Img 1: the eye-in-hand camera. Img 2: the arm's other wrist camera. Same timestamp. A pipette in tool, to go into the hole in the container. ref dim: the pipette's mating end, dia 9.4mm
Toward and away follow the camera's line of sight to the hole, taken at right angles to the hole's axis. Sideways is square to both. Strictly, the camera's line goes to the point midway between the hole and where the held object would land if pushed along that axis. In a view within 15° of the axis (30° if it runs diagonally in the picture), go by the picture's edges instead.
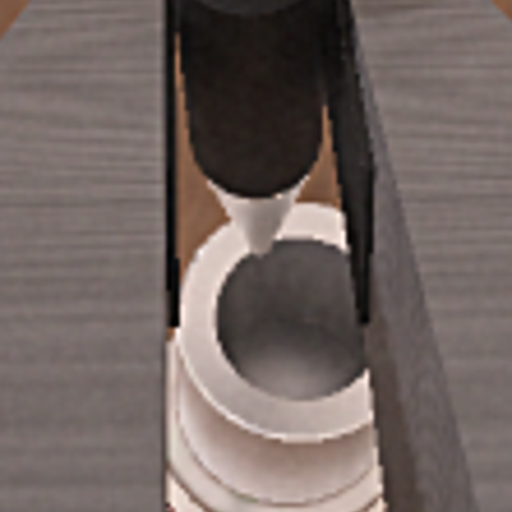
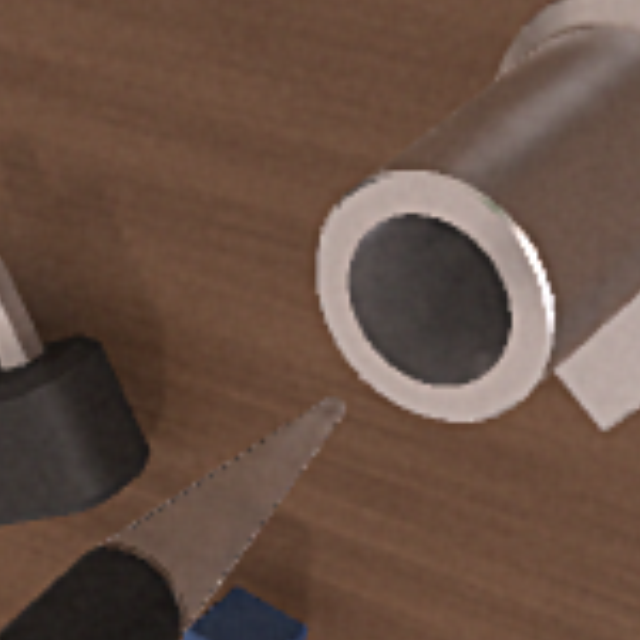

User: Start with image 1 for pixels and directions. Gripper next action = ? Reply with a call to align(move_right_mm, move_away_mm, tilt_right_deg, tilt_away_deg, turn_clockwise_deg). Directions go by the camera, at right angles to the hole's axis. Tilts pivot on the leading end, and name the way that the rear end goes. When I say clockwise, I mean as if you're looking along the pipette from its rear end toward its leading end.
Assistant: align(4.3, -3.1, 2, 1, 0)
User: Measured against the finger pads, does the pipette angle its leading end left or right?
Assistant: right
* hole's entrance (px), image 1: x=299, y=318
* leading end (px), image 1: x=259, y=244
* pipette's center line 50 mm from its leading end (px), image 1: x=252, y=28
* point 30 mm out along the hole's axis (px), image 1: x=317, y=213
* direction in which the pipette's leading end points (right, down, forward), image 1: [0.06, 0.32, 0.94]
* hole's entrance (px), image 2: x=427, y=302
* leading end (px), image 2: x=335, y=406
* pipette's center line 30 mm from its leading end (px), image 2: x=118, y=611
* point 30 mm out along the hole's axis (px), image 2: x=208, y=483
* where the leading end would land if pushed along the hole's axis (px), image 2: x=403, y=349
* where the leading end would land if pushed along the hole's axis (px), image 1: x=256, y=278
